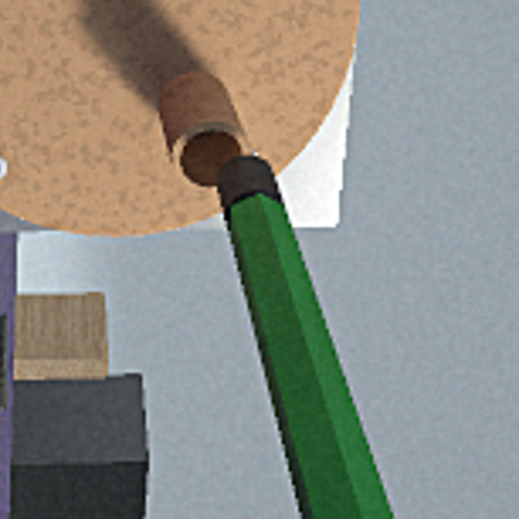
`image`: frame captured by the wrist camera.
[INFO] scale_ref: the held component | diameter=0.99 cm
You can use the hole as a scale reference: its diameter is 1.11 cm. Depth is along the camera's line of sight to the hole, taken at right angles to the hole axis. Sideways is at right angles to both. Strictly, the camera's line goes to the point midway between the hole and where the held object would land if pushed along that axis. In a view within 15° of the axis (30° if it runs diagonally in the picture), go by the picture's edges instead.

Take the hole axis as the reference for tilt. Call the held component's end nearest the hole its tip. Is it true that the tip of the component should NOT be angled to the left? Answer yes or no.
no
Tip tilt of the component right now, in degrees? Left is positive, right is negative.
-2.0°
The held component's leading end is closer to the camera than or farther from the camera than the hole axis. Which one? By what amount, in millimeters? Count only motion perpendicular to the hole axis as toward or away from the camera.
1.8 mm farther
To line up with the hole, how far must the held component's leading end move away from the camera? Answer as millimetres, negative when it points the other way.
-1.8
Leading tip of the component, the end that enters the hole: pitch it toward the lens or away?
Away
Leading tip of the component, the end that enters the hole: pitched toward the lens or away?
Toward the lens
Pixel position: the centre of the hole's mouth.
(211, 159)
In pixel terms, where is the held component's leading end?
(244, 177)
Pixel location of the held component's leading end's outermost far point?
(250, 195)
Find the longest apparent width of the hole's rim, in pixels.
64
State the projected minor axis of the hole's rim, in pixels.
57
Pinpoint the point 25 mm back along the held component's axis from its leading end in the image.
(270, 264)
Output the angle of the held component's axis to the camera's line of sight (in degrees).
32.8
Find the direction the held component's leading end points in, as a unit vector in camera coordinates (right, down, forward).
[-0.04, -0.50, 0.87]
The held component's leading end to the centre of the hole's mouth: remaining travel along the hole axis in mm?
6.9 mm
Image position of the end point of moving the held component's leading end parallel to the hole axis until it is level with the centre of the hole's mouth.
(237, 159)
